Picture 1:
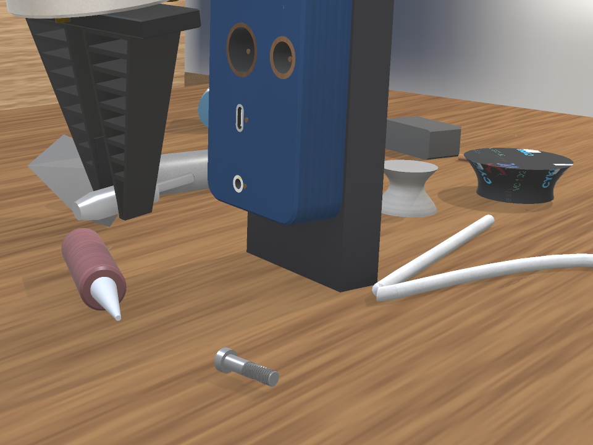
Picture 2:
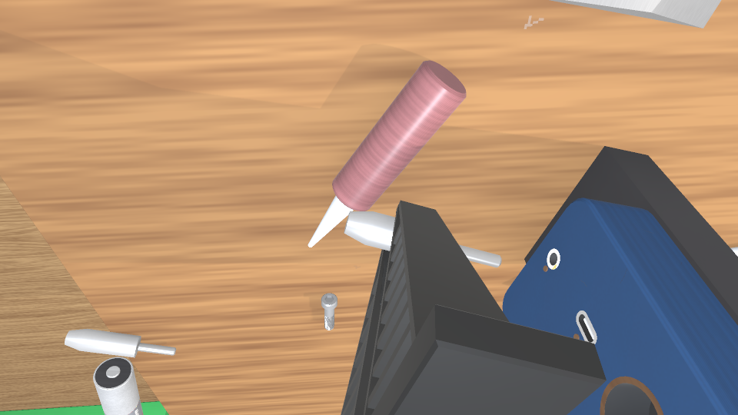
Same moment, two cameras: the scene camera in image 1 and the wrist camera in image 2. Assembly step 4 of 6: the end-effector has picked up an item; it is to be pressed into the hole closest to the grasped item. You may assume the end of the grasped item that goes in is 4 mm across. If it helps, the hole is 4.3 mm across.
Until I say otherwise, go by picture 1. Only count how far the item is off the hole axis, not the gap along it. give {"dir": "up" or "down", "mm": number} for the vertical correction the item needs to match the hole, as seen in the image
{"dir": "down", "mm": 4.9}
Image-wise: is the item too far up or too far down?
Too far up
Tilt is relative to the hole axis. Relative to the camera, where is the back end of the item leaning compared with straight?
Away from the camera
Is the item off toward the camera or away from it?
toward
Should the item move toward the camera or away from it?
away
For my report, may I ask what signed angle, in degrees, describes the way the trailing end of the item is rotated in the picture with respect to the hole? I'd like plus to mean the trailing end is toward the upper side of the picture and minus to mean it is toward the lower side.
-9°
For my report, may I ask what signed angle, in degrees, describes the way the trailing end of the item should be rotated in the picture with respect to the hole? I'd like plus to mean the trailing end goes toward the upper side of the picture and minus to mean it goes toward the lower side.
+9°
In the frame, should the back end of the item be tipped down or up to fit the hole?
up
